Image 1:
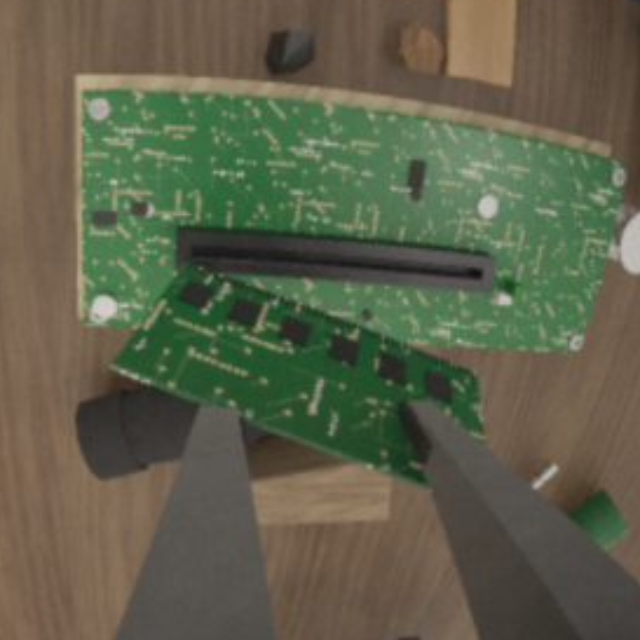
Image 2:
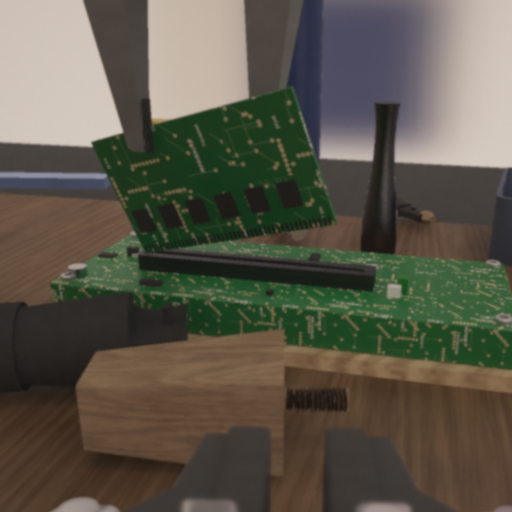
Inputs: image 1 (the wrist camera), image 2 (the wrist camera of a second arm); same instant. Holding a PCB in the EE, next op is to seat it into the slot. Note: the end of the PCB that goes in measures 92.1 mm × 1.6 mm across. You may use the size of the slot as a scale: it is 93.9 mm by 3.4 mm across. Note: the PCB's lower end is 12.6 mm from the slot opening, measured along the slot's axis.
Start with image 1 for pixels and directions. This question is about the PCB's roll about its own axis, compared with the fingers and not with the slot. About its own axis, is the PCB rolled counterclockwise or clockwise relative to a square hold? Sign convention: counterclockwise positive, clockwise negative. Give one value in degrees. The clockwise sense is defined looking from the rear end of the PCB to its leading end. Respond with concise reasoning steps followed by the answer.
Across its leading end, its midline runs from (192, 265) to (468, 371)
Square in the fingers, that would run from (189, 285) to (478, 353)
So it's rolled about 9° clockwise
So: -9

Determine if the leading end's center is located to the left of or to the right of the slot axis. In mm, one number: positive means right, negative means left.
-5.4

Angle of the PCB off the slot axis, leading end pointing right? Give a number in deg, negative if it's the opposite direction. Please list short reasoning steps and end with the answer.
Leading end at (334, 318)
50 mm back along its center line: (308, 437)
If it were straight, that would be at (386, 415)
The difference has a component of 68.5 px left
At about 4.43 px/mm, that's 68.5 / 4.43 = 15.5 mm
Its rear end leans asin(15.5 / 50) = 18° that way, so its leading end points right
So: +18

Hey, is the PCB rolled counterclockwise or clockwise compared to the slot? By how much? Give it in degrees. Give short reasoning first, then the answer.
Across its leading end, its midline runs from (192, 265) to (468, 371)
Matched to the slot, that would run from (189, 288) to (479, 349)
So it's rolled about 10° clockwise
So: 10 degrees clockwise

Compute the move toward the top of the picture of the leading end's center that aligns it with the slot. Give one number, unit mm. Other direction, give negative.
+12.7

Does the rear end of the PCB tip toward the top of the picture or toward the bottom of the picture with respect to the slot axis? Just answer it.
Down

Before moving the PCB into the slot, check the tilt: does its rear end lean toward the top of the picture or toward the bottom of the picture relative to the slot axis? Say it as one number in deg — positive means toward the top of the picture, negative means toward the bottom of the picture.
-9
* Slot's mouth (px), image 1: (347, 262)
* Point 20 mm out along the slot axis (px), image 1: (366, 286)
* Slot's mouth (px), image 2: (255, 260)
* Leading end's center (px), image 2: (233, 239)
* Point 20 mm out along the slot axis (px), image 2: (254, 214)
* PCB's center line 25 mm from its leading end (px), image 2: (210, 183)
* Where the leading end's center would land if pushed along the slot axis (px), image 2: (234, 269)
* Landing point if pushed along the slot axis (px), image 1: (325, 301)
